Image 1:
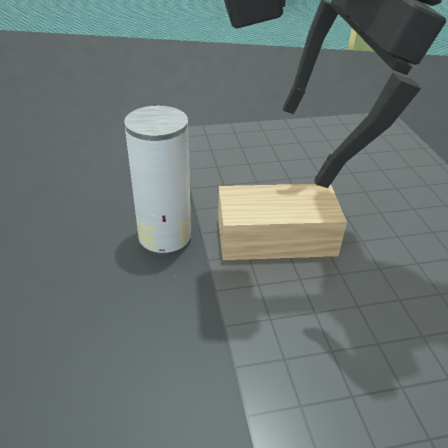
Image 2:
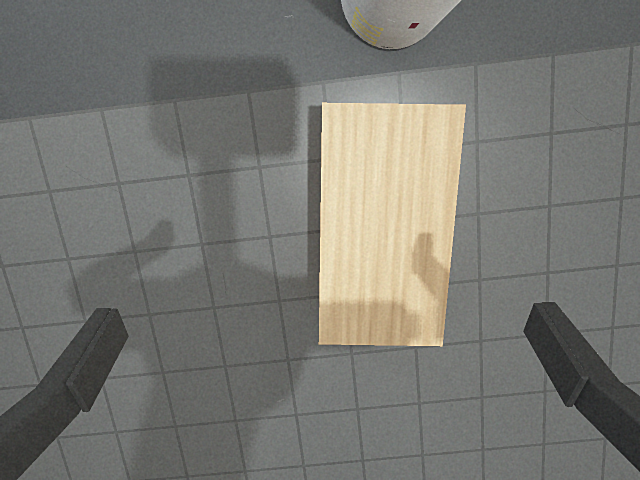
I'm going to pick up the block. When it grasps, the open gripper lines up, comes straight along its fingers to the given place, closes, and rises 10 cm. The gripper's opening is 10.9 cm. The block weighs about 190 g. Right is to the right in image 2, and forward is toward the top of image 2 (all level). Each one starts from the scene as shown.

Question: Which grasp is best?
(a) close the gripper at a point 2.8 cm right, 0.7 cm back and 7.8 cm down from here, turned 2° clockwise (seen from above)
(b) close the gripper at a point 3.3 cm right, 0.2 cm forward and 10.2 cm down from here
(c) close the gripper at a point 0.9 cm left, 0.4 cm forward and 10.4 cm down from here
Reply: (b)
